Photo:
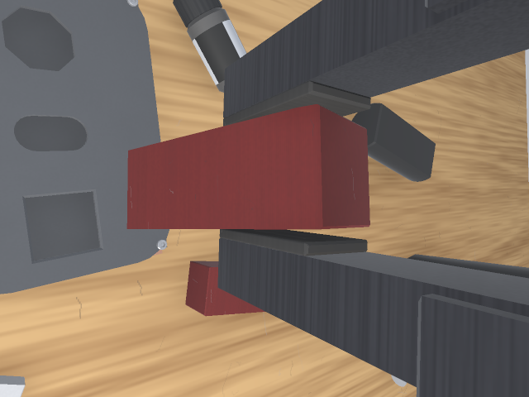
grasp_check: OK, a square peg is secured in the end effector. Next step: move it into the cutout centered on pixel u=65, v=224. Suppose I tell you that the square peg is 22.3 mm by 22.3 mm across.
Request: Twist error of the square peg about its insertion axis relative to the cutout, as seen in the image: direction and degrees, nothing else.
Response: clockwise 8.7°

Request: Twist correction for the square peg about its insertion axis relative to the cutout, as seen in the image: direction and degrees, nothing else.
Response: counterclockwise 8.7°

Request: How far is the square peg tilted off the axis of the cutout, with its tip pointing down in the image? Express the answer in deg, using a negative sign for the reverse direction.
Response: 1.9

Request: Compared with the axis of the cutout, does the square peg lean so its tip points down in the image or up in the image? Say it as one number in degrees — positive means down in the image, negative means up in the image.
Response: 1.9

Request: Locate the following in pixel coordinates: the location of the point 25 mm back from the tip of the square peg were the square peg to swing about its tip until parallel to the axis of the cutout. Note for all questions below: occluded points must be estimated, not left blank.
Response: x=202, y=188

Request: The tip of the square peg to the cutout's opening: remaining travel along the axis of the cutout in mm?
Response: Hard to tell when looking along the axis: roughly 42 to 58 mm. A side view would settle it.

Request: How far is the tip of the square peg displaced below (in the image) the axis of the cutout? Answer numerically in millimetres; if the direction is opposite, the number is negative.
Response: -11.0

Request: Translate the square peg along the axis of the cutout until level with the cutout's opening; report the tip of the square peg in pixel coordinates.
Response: x=111, y=196

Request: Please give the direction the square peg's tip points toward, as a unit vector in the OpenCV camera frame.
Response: [-0.78, 0.05, 0.62]

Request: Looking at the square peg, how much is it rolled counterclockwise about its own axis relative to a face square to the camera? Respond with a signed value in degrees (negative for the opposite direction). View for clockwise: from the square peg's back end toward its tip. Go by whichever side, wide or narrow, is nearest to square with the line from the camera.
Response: -8.6

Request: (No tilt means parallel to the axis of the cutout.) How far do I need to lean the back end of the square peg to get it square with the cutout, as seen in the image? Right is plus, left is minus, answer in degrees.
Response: -10.3°

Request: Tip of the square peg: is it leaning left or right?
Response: Left.

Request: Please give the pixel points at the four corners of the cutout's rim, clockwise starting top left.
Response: x=25, y=197, x=93, y=191, x=101, y=248, x=34, y=261

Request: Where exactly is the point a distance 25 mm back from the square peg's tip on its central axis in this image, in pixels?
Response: x=216, y=185

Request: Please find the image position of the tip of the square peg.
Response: x=160, y=191

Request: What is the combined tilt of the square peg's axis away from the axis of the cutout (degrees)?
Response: 10.5
